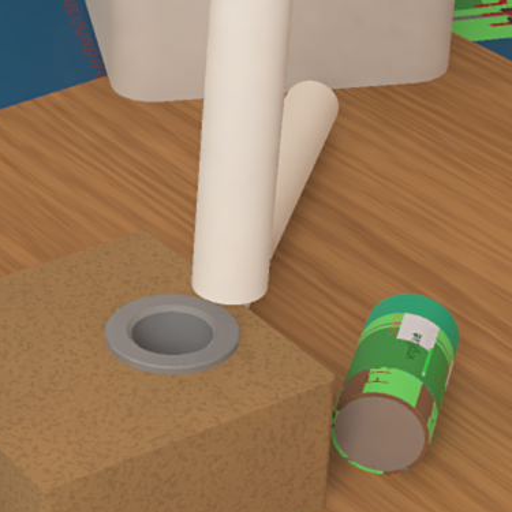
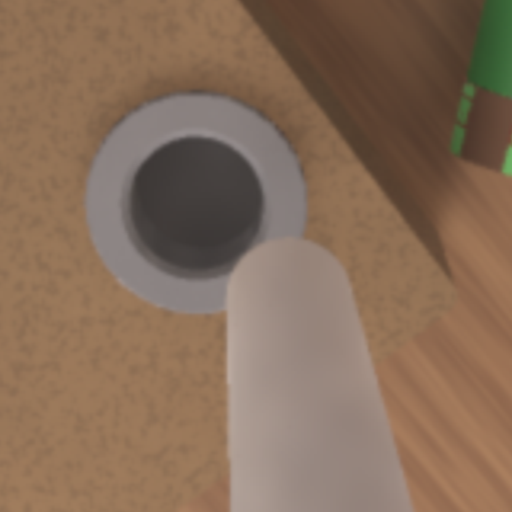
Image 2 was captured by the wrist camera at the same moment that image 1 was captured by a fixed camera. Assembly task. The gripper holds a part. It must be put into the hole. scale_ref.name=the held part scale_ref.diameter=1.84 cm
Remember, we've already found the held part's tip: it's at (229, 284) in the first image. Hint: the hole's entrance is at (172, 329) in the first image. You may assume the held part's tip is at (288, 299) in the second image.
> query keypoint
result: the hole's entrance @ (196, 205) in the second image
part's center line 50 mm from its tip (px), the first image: (243, 99)
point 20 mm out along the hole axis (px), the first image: (173, 262)
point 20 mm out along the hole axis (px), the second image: (190, 235)
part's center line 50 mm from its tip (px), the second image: (303, 395)
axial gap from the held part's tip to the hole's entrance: 20 mm
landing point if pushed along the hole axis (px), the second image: (289, 266)
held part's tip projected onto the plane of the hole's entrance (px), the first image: (227, 352)
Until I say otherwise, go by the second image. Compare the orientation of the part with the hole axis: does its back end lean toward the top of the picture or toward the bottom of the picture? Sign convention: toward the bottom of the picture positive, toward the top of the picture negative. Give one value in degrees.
-1
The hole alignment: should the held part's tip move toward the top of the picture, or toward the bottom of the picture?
up
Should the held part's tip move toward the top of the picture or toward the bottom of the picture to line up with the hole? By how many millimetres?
up, 10 mm
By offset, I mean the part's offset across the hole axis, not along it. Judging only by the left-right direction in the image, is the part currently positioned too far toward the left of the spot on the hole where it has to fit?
No
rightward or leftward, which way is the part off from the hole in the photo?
rightward
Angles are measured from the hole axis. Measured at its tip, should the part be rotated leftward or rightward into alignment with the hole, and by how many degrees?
Rightward, 2°
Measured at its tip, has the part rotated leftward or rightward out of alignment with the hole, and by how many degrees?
Leftward, 2°
